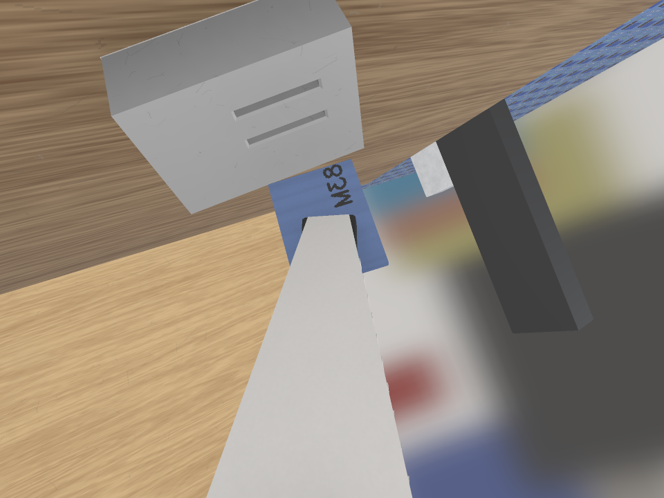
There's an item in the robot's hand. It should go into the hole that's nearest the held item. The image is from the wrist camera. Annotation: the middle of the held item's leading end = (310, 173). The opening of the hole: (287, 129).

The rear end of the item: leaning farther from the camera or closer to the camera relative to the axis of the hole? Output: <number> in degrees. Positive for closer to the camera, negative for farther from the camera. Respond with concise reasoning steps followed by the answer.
Leading end at (310, 173)
10 mm back along its center line: (319, 203)
If it were straight, that would be at (322, 201)
The difference has a component of 1.7 px farther from the camera
At about 2.04 px/mm, that's 1.7 / 2.04 = 0.8 mm
Its rear end leans asin(0.8 / 10) = 5° that way, so its leading end points closer to the camera
Answer: -5
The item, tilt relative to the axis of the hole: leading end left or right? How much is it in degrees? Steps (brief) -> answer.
Leading end at (310, 173)
10 mm back along its center line: (319, 203)
If it were straight, that would be at (322, 201)
The difference has a component of 3.2 px left
At about 3.73 px/mm, that's 3.2 / 3.73 = 0.9 mm
Its rear end leans asin(0.9 / 10) = 5° that way, so its leading end points right
Answer: right, 5°
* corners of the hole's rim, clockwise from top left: (247, 141), (325, 111), (326, 117), (249, 146)
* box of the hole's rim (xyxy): [247, 111, 326, 146]
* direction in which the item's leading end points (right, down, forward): [-0.28, -0.89, 0.37]
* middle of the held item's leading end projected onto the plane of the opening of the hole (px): (290, 127)
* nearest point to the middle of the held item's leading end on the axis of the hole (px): (306, 174)
